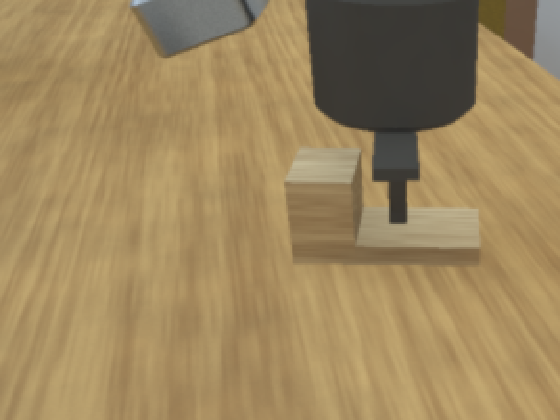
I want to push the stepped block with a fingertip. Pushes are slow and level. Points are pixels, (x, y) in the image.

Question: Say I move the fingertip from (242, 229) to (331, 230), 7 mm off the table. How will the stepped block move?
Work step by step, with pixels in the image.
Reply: In the image, it goes mostly right.
The center of mass is at (357, 214). Projected to the push's height, it's at (358, 230).
The push's line passes through the center of mass.
Pushing right, through the center of mass, slides it with almost no turn.
Answer: It slides along with almost no turn.
